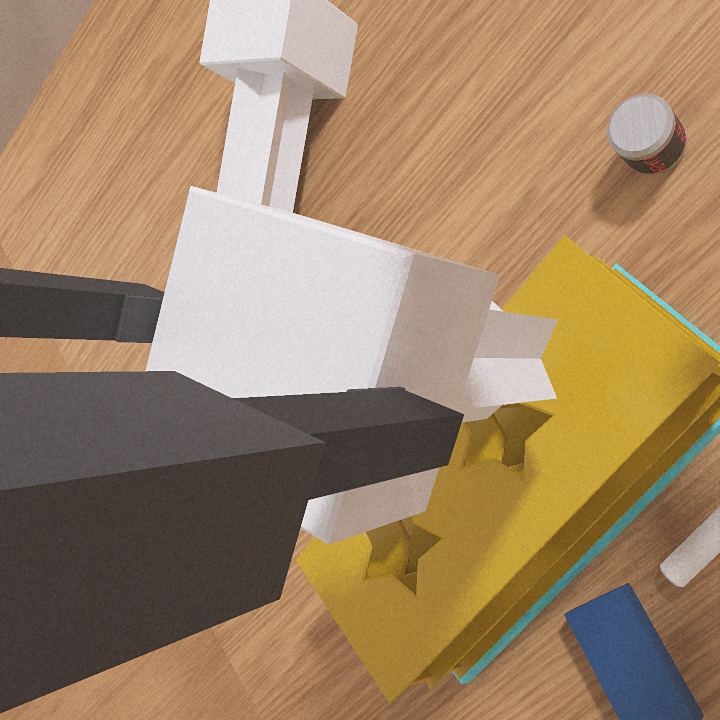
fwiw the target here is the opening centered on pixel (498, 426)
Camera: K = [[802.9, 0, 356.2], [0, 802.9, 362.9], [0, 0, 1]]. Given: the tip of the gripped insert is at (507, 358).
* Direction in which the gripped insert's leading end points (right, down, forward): [0.53, 0.00, 0.85]
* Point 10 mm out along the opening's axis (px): (486, 424)
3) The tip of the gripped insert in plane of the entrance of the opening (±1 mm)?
No
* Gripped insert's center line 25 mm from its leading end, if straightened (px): (473, 347)
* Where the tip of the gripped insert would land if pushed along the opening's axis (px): (548, 370)
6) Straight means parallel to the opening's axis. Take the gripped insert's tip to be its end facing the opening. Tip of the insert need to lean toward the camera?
Yes
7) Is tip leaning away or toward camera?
away
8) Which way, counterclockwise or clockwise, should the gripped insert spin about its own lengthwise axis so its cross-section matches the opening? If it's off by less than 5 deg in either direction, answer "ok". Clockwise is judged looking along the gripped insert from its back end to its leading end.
Clockwise
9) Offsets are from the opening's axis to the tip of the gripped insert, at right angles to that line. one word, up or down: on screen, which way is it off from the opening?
up
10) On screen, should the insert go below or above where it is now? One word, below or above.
below
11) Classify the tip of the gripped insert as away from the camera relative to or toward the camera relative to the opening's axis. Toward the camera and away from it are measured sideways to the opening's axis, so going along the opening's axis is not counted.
Toward
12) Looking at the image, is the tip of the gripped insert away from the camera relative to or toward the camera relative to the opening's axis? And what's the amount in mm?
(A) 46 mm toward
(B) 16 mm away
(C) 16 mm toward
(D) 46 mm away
C
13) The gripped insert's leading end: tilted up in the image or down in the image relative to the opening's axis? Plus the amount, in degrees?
6.5 deg up
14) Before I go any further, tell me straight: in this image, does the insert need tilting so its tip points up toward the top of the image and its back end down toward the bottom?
No
